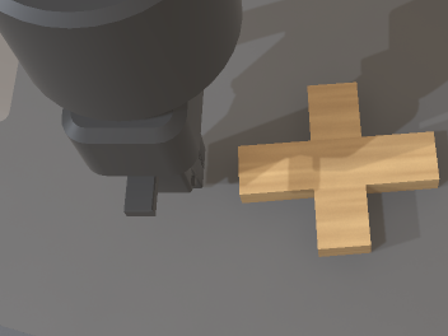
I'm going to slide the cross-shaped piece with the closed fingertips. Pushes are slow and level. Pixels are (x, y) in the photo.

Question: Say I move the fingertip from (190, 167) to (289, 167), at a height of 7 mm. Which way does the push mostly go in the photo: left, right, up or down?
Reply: right

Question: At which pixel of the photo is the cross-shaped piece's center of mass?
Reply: (338, 167)

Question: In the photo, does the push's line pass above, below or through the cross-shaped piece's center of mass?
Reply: Through it

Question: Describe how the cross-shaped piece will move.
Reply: It slides along with almost no turn.
